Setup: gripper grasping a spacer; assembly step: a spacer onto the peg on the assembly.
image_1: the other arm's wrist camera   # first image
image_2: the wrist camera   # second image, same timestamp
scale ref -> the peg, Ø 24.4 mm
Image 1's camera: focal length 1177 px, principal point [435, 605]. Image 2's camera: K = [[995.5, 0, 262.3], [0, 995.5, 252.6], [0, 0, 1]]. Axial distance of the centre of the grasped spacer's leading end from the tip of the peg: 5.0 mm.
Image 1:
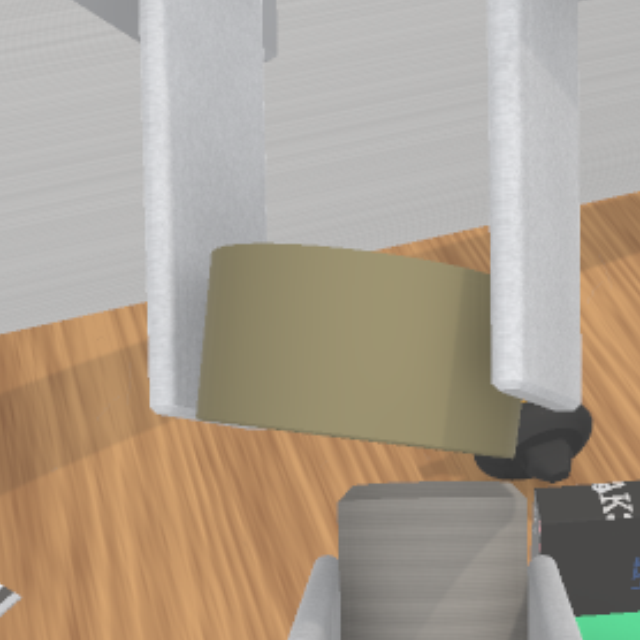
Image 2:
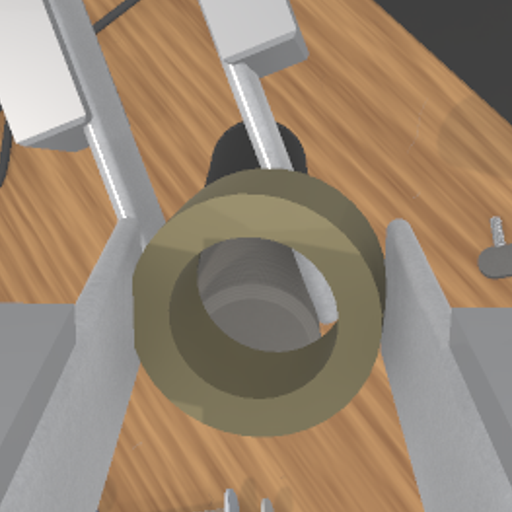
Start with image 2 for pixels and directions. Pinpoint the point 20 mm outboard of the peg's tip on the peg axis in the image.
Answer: [250, 405]

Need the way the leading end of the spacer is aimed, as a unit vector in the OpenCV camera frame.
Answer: [0.16, -0.28, 0.95]

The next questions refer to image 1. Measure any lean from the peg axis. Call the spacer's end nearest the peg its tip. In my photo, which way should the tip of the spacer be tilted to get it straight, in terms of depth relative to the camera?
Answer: Toward the camera

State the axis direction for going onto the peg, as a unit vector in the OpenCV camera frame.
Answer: [0.02, 1.00, 0.06]

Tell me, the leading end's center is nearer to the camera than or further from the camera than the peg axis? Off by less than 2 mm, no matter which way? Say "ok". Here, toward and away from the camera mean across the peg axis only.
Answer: Nearer

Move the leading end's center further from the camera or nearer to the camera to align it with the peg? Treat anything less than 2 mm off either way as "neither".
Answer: Further

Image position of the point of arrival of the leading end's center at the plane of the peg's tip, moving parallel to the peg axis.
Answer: [357, 481]

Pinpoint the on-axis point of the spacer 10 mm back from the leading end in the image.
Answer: [366, 354]

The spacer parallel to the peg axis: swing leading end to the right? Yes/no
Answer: Yes

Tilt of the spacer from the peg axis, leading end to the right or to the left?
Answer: Left

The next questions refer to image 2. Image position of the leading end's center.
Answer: [271, 280]

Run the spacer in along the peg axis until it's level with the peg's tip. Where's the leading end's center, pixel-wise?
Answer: [271, 271]

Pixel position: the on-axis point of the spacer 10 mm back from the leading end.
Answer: [262, 300]

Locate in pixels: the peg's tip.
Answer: [252, 354]

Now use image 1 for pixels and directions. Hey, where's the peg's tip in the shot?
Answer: [431, 484]

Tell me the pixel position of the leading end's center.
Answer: [356, 439]

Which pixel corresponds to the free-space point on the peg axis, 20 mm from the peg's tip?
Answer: [428, 328]
